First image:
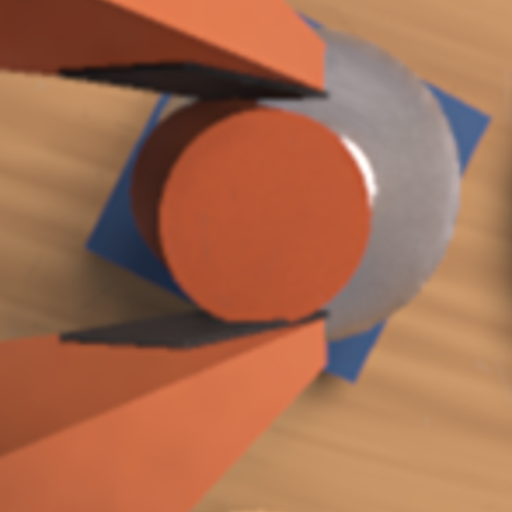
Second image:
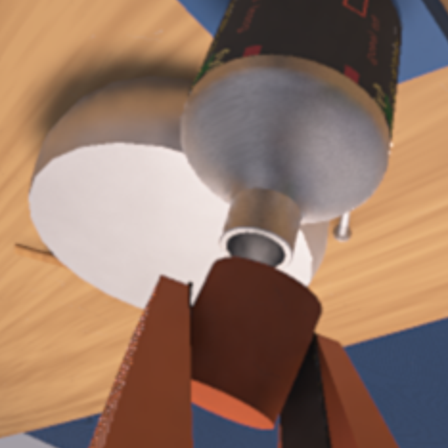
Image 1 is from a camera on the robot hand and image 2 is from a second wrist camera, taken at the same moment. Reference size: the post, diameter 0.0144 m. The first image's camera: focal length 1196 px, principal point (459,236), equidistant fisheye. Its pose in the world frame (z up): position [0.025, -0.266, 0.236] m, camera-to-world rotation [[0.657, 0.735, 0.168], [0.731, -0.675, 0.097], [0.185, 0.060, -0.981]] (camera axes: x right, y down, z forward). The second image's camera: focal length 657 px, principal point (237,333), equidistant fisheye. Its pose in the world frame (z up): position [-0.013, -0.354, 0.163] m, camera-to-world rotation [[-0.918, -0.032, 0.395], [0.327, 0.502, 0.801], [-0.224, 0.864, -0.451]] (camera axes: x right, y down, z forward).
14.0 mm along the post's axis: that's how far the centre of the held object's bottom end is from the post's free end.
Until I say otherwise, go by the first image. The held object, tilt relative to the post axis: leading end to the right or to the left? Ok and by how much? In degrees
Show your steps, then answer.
Leading end at (220,188)
20 mm back along its center line: (265,217)
If it were straight, that would be at (217,192)
The difference has a component of 47.4 px to the right
At about 10.87 px/mm, that's 47.4 / 10.87 = 4.4 mm
Its tail end leans asin(4.4 / 20) = 13° that way, so its leading end points to the left
Answer: Left, 13 deg

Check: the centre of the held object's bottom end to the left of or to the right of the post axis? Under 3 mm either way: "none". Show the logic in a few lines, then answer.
Leading end at (220,188), post at (316,189)
Gap along the axis ≈ 14.0 mm
Pushed straight on, it lands at (222,186)
Its miss has a component of 94.4 px to the left
Scale that way ≈ 8.32 px/mm
Offset = 94.4 / 8.32 = 11.3 mm
Answer: Left

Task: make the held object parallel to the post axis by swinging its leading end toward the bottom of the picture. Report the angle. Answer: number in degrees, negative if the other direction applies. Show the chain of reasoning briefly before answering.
Leading end at (220,188)
20 mm back along its center line: (265,217)
If it were straight, that would be at (217,192)
The difference has a component of 25.0 px toward the bottom of the picture
At about 10.93 px/mm, that's 25.0 / 10.93 = 2.3 mm
Its tail end leans asin(2.3 / 20) = 7° that way, so its leading end points toward the top of the picture
Answer: 7
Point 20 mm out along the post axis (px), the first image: (329,193)
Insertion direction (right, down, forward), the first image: [-0.18, -0.06, 0.98]
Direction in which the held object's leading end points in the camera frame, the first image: [-0.39, -0.17, 0.90]
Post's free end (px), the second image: (255,251)
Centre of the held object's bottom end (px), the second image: (267,288)
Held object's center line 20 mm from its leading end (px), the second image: (218,396)
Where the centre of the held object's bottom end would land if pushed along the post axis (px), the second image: (283,223)
